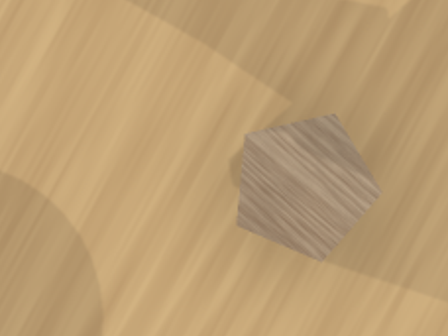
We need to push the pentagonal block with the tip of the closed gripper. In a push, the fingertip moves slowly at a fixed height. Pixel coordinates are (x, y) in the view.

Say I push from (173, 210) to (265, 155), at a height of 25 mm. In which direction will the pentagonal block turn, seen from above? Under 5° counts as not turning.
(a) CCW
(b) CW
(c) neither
b
